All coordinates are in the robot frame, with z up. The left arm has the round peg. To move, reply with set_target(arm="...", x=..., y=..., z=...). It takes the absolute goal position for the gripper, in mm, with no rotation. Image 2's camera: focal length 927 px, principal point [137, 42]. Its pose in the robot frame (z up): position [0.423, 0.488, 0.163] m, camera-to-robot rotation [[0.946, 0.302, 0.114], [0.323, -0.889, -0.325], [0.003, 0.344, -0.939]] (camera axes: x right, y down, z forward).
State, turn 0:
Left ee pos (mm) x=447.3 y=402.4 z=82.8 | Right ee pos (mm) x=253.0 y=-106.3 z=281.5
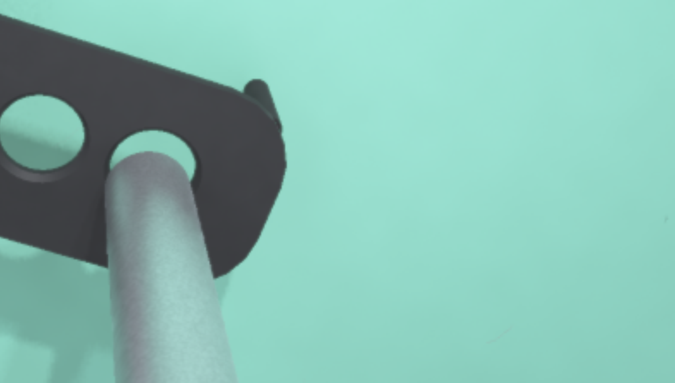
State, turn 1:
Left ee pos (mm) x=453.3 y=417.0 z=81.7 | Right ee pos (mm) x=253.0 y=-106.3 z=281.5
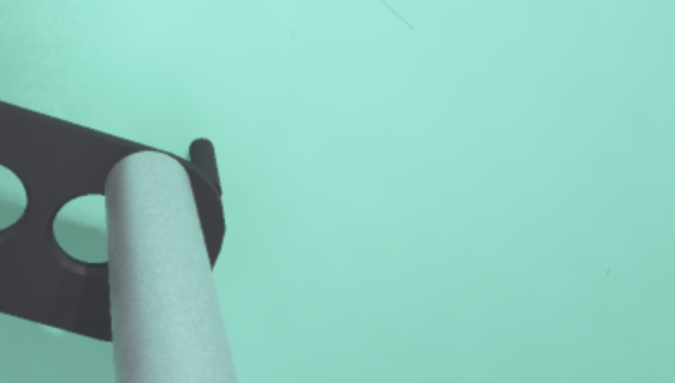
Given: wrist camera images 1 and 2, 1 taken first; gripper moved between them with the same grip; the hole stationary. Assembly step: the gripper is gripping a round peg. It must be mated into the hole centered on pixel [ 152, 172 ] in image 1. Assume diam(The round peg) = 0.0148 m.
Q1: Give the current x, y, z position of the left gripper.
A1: x=453.3 y=417.0 z=81.7
